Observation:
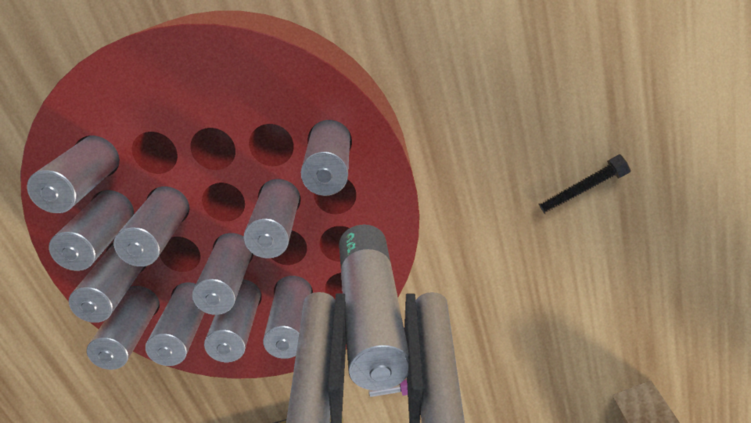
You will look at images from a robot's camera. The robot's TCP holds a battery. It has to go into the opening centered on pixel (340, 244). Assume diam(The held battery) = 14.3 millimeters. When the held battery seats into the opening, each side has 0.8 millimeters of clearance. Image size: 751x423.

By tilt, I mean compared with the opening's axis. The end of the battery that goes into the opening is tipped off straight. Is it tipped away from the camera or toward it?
toward
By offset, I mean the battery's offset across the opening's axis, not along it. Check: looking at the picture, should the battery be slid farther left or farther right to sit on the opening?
Farther left
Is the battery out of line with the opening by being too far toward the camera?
Yes
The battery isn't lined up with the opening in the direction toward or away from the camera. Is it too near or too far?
Too near
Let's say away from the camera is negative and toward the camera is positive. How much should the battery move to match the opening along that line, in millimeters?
-24 mm
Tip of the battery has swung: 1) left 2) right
1
